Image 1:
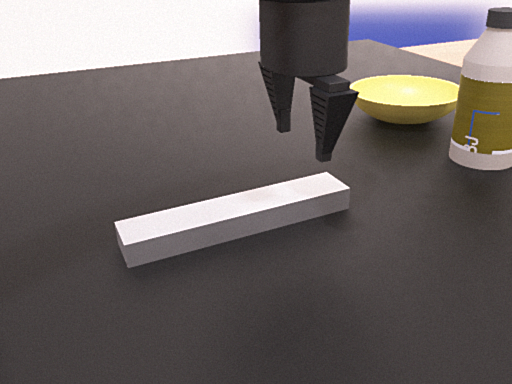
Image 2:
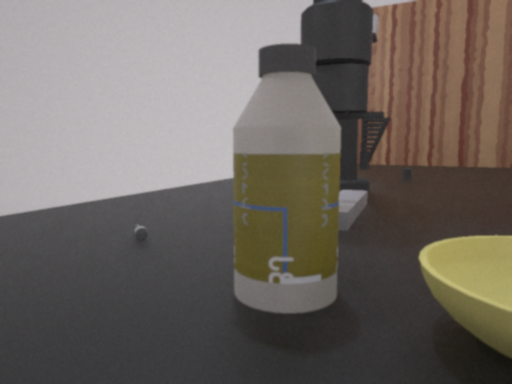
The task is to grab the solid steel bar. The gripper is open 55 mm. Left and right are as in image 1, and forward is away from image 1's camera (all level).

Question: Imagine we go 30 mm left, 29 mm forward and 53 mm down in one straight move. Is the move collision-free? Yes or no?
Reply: No
